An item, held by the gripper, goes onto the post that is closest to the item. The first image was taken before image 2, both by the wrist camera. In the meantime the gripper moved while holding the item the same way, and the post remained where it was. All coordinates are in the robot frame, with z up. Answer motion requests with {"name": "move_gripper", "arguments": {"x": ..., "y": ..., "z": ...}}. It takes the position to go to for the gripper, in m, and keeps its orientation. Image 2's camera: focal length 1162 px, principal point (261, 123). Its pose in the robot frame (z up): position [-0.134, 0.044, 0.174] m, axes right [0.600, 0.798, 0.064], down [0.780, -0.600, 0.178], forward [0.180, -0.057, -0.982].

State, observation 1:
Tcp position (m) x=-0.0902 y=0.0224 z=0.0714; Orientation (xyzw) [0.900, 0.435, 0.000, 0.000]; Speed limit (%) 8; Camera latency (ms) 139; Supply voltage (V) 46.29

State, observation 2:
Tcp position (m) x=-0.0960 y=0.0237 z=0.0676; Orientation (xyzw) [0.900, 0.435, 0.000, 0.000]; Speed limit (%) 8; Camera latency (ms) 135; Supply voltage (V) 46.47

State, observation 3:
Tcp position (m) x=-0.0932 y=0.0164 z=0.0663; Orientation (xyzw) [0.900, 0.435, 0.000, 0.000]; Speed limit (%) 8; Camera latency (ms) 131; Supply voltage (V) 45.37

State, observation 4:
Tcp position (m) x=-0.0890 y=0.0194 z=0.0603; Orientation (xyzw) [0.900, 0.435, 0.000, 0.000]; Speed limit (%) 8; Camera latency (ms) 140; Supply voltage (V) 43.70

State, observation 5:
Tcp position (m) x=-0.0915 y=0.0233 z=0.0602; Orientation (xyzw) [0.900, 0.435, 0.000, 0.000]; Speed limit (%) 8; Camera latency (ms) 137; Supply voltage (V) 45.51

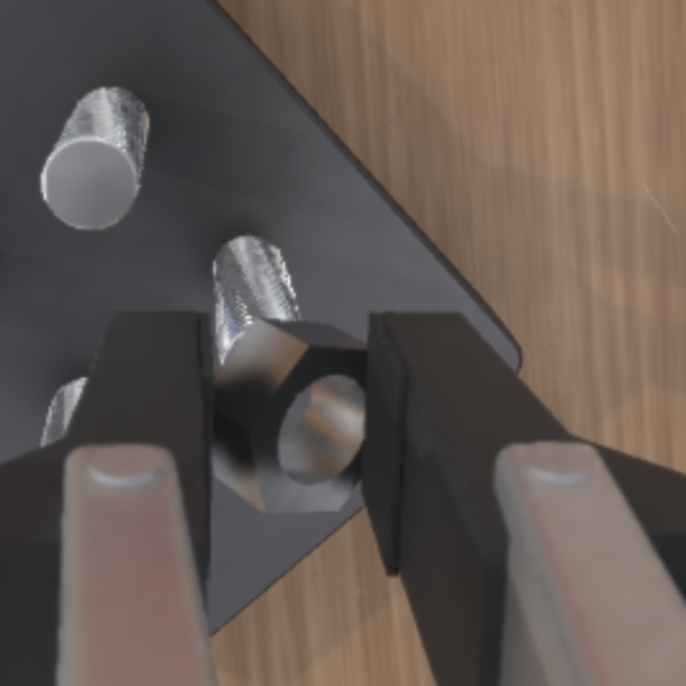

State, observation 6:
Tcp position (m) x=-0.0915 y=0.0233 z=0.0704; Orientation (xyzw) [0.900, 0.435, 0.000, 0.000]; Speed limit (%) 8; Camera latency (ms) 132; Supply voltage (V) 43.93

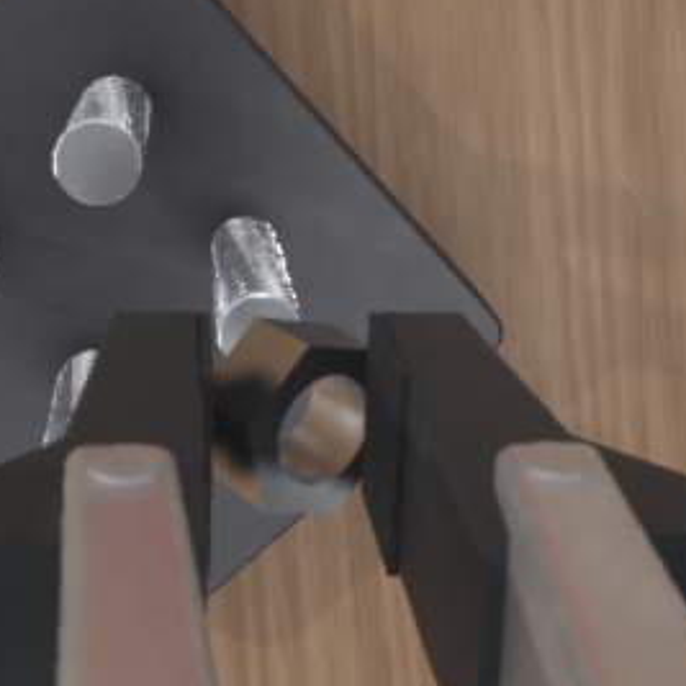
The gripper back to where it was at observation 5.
{"name": "move_gripper", "arguments": {"x": -0.0915, "y": 0.0233, "z": 0.0602}}

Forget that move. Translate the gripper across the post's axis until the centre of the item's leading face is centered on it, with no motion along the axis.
{"name": "move_gripper", "arguments": {"x": -0.0917, "y": 0.0235, "z": 0.0704}}
